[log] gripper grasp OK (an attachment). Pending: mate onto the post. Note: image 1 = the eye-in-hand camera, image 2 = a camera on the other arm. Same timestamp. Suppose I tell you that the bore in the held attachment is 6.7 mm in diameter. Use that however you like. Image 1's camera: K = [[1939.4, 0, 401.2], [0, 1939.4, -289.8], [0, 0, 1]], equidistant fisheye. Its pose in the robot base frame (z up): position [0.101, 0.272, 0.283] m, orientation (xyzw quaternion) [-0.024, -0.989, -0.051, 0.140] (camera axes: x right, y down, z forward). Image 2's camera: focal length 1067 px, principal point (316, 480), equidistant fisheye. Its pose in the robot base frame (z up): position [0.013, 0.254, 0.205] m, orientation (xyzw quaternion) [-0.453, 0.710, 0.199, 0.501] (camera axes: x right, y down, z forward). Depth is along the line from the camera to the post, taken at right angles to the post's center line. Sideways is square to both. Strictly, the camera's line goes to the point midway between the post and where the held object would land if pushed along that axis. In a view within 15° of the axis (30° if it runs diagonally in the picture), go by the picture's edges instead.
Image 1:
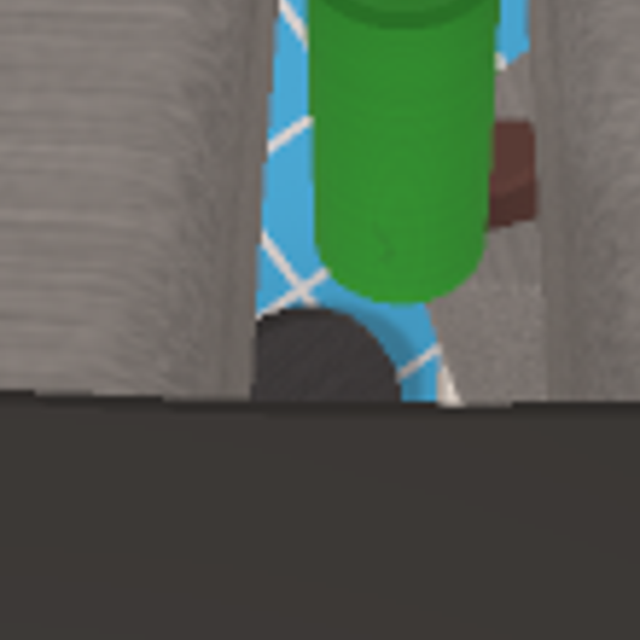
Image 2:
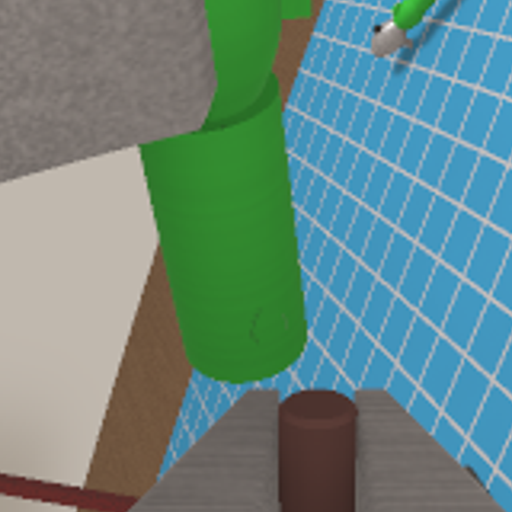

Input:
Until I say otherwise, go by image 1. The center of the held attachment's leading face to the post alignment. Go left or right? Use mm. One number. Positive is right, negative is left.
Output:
8.1
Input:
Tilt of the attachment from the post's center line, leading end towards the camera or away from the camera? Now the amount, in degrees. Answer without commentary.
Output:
8 degrees away
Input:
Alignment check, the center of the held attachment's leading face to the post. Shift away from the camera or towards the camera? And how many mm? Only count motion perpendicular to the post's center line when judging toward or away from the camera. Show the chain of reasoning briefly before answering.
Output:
Image 1: leading end at (400, 238), post at (498, 151)
Image 2: leading end at (246, 340), post at (317, 403)
Let g be the gap along the axis, d the offset away from image 1's camera, and s the offset to the right in image 1
s ≈ -8.1 mm
In image 1 it looks -2.2 mm out along the axis: 0.69 g + 0.73 d + 0.03 s = -2.2
In image 2 it looks -6.1 mm across the axis (right is positive): 0.99 d + 0.17 s = -6.1
Solving: g = 2.2 mm, d = -4.8 mm
Final answer: 4.8 mm away
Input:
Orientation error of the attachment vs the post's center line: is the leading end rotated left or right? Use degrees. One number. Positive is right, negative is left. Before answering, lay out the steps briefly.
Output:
Leading end at (400, 238)
10 mm back along its center line: (401, 135)
If it were straight, that would be at (342, 140)
The difference has a component of 54.6 px right
At about 17.07 px/mm, that's 54.6 / 17.07 = 3.2 mm
Its tail end leans asin(3.2 / 10) = 19° that way, so its leading end points left
Final answer: -19
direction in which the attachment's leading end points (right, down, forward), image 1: [-0.01, 0.80, 0.60]
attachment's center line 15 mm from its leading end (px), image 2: (222, 200)
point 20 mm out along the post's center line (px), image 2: (319, 160)
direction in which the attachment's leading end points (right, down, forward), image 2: [0.08, 0.62, 0.78]
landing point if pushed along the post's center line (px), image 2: (246, 364)
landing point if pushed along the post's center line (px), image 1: (412, 259)
